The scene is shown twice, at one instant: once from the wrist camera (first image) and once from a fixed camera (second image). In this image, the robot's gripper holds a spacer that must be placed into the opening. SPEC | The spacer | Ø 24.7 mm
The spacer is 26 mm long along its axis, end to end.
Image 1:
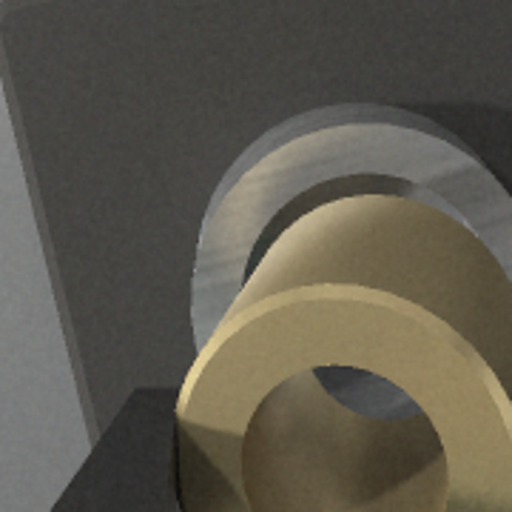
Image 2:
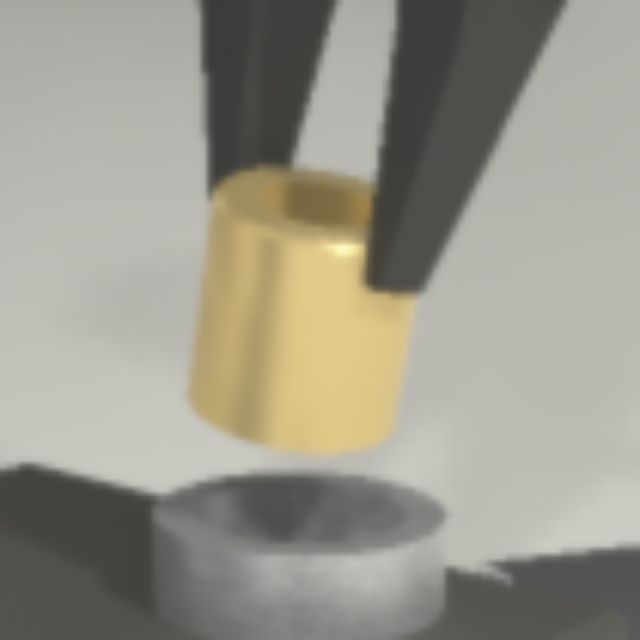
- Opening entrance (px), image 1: x=368, y=303
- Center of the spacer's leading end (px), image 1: x=382, y=337
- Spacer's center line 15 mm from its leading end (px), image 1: x=361, y=407
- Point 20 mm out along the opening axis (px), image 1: x=389, y=385
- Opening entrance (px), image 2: x=301, y=511
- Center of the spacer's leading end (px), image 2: x=292, y=407
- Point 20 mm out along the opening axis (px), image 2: x=302, y=349
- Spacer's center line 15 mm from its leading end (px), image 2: x=309, y=290
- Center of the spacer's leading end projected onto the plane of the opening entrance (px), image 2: x=291, y=513
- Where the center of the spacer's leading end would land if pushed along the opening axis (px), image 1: x=369, y=288
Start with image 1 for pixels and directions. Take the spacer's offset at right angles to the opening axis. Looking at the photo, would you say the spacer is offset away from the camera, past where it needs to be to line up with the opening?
No
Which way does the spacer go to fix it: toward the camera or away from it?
Away from the camera, 1.4 mm.
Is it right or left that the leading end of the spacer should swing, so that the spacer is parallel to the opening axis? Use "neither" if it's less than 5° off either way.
Left
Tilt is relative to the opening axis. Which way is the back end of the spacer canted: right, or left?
It's canted left.
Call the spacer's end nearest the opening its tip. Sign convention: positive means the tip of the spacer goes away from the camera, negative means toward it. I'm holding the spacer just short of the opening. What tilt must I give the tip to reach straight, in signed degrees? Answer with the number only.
-3
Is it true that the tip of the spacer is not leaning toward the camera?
Yes
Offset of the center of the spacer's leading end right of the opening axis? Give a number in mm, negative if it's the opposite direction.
0.5
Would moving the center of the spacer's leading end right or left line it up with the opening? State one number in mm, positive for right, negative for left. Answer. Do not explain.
-0.5
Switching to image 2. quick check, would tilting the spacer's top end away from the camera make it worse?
no
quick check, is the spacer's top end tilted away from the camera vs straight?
no
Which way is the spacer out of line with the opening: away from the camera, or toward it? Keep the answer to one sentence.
It is out of line toward the camera.
